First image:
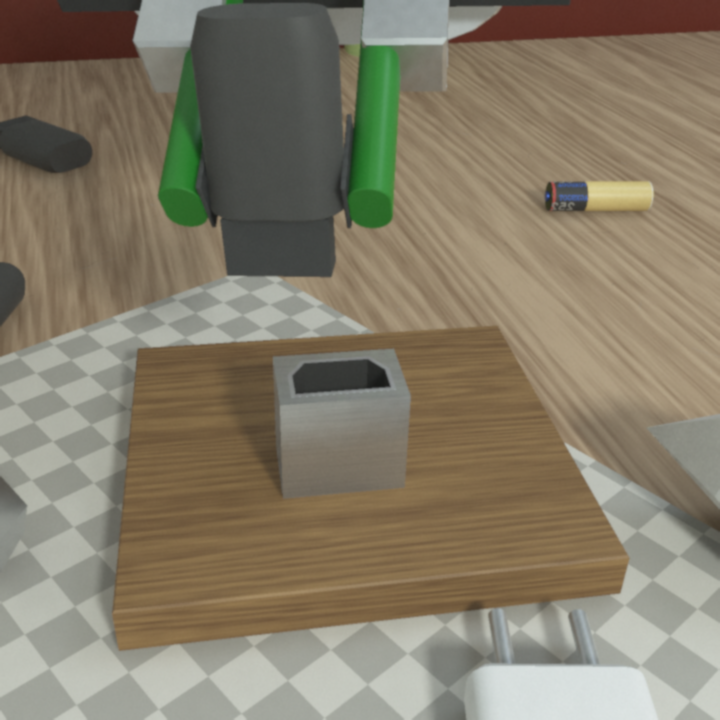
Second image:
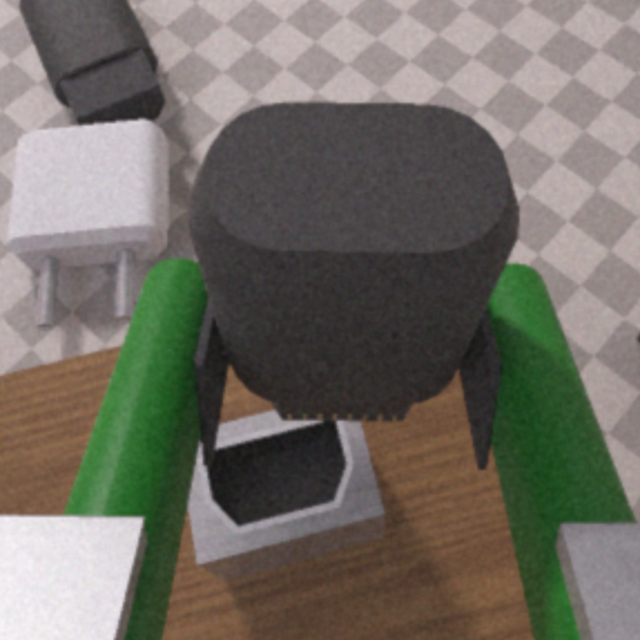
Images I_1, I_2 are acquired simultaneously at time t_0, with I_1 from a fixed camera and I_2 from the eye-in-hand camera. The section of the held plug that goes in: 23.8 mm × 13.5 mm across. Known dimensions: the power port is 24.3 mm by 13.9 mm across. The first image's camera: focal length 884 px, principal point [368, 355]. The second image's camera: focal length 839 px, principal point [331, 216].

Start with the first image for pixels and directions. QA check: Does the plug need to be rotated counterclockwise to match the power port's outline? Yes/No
Yes
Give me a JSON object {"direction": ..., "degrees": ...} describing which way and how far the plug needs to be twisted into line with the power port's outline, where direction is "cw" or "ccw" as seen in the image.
{"direction": "ccw", "degrees": 14.5}
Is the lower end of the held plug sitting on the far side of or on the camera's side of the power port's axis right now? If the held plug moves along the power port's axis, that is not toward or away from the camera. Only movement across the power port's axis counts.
Camera's side
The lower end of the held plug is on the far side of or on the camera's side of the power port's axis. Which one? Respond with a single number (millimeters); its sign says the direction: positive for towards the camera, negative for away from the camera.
5.1
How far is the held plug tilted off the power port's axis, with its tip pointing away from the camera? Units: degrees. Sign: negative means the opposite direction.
-0.6
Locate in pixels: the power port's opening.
[339, 375]
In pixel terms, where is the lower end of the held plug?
[284, 263]
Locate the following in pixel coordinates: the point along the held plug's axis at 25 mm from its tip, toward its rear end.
[275, 159]
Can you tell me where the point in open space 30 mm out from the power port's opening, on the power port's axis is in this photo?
[341, 271]
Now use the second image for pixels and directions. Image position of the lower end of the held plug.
[342, 374]
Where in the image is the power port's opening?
[278, 473]
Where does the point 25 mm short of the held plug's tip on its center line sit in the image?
[346, 308]
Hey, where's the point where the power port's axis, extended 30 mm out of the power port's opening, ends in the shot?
[256, 431]
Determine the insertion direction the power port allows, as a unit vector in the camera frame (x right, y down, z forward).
[0.05, 0.47, 0.88]
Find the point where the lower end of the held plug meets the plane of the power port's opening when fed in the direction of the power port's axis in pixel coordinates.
[349, 433]
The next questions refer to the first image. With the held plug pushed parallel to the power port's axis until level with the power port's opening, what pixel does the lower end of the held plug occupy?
[287, 387]
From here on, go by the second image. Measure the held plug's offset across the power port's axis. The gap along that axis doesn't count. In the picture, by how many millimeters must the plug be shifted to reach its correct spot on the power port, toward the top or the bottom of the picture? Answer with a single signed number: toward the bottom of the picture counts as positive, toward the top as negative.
+6.8 mm
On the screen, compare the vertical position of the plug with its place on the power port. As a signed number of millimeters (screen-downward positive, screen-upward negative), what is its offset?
-6.8 mm
